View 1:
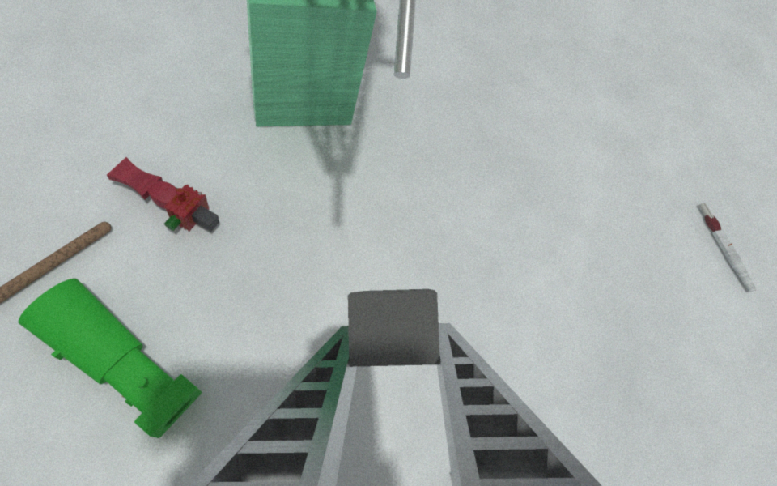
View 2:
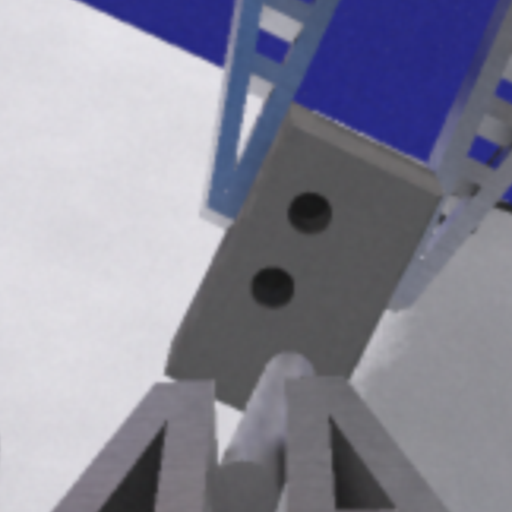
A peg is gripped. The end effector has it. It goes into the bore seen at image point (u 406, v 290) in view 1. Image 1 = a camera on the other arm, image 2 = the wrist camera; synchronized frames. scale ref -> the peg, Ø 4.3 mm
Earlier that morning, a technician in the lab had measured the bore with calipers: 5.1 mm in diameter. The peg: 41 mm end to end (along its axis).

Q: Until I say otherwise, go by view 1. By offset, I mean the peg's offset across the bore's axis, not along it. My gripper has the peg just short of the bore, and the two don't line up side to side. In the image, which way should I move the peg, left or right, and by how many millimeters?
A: Left, 0.8 mm

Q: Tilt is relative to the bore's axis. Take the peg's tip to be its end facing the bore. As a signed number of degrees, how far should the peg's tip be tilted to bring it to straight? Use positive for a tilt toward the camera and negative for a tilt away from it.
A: +4°

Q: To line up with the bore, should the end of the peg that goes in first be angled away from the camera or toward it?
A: toward

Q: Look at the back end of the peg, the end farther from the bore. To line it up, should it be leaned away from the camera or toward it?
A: Away

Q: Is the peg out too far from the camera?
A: Yes

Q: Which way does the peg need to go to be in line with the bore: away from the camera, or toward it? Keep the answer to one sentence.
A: It needs to go toward the camera.

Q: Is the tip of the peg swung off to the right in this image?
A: No.

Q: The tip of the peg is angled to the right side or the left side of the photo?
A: It is angled to the left side.
